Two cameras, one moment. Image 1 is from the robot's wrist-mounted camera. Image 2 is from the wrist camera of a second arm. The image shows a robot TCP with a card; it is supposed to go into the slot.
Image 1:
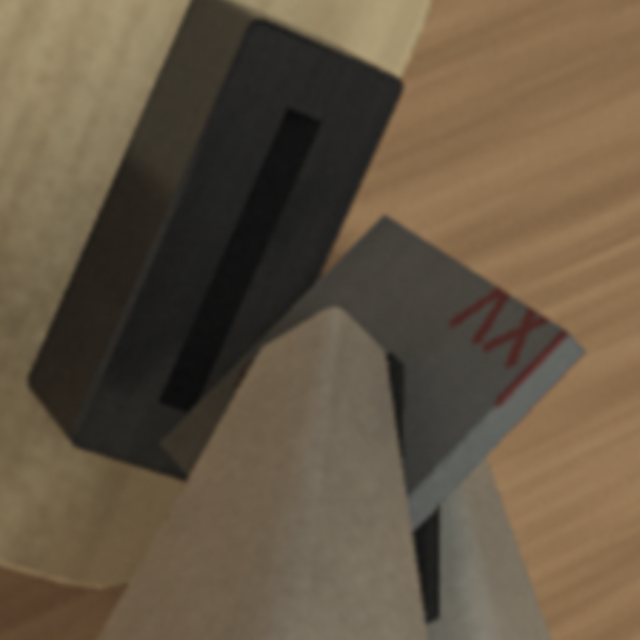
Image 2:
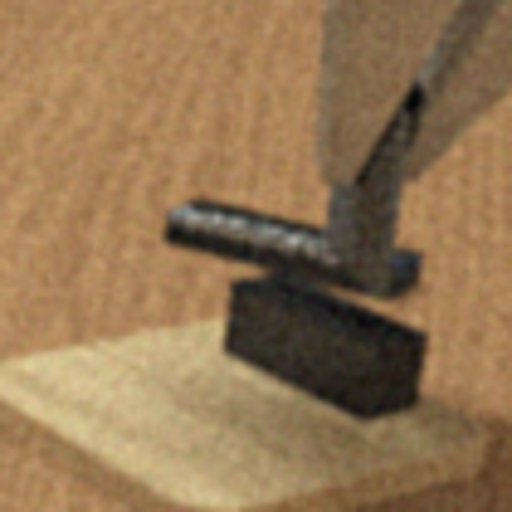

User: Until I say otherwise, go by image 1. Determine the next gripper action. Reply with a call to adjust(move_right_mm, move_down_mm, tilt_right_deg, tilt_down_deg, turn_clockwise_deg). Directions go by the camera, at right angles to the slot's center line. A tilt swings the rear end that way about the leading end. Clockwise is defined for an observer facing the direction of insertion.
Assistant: adjust(-0.8, -3.9, 1, 1, -23)
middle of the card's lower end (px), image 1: (280, 336)
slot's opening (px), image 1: (239, 262)
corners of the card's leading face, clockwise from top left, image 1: (383, 213), (400, 231), (177, 459), (159, 442)
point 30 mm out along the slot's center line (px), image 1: (388, 386)
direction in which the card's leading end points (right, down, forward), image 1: [-0.39, -0.28, 0.88]
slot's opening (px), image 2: (326, 306)
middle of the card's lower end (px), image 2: (354, 273)
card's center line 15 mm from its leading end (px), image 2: (364, 190)
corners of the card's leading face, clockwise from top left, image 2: (322, 251), (333, 250), (389, 296), (377, 296)
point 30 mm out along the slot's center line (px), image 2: (349, 141)
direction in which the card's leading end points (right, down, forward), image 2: [-0.03, 0.94, 0.35]
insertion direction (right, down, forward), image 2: [-0.05, 0.94, 0.34]
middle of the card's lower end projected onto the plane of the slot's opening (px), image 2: (349, 310)
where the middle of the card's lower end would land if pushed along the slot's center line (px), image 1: (250, 309)
